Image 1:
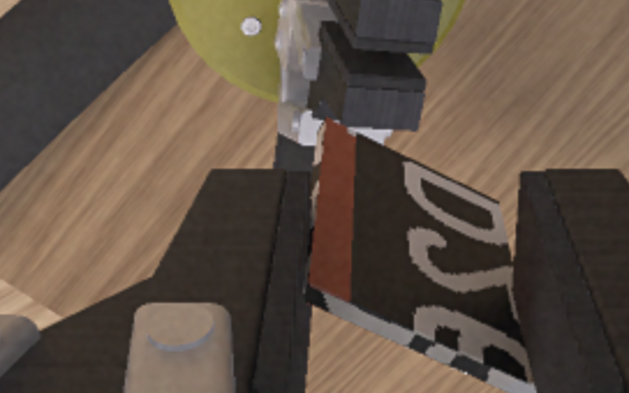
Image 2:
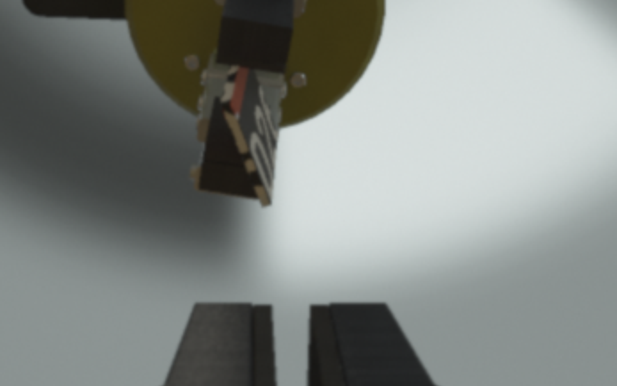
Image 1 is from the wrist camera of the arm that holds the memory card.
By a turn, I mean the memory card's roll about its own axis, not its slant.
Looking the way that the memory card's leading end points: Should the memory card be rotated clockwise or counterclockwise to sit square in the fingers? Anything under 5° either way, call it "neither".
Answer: Counterclockwise

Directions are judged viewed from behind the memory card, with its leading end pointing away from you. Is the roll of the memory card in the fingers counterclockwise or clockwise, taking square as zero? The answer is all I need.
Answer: Clockwise

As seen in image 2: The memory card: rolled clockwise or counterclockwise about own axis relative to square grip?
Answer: Counterclockwise

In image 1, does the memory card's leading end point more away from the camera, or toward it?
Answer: Away

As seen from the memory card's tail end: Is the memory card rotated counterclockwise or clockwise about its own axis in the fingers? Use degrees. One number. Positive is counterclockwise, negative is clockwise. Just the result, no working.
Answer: -29
